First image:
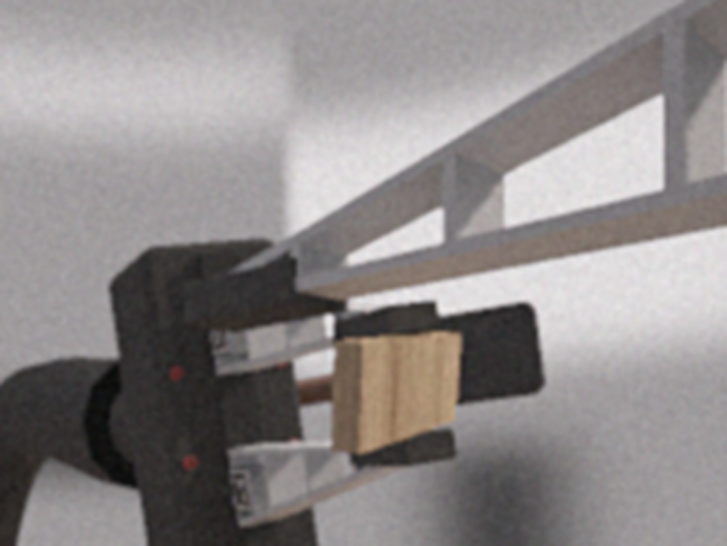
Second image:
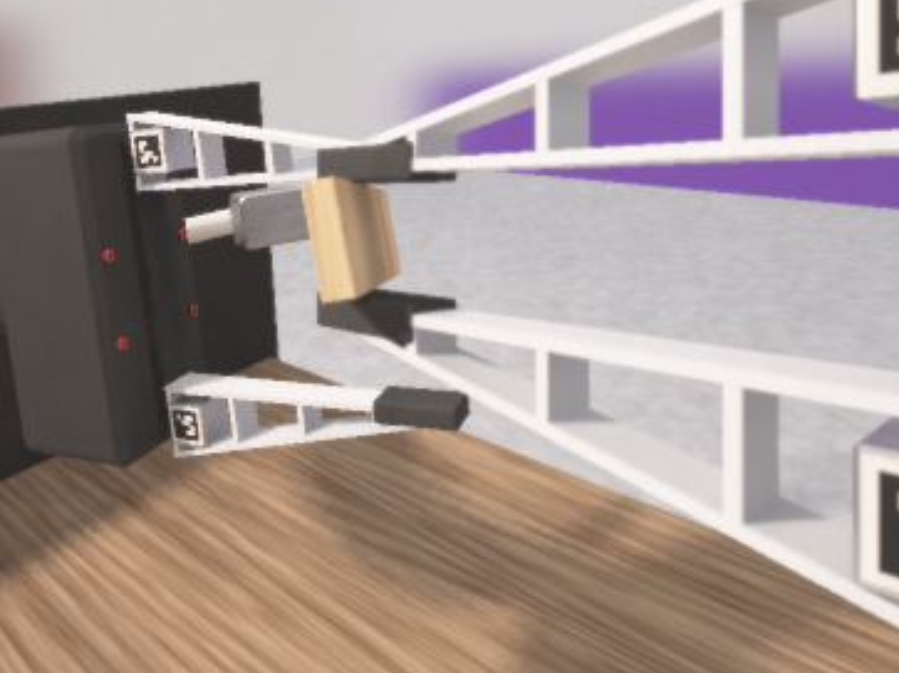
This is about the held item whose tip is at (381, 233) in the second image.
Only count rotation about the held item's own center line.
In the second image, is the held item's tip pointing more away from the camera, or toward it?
Away

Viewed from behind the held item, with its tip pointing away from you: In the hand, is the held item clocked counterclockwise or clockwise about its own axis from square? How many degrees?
Counterclockwise, 11°
